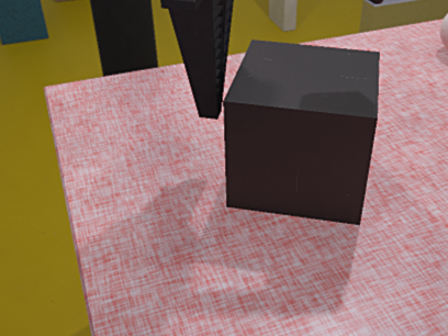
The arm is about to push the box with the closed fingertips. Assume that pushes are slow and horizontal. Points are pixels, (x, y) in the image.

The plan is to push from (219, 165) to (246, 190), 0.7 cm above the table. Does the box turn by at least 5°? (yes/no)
yes
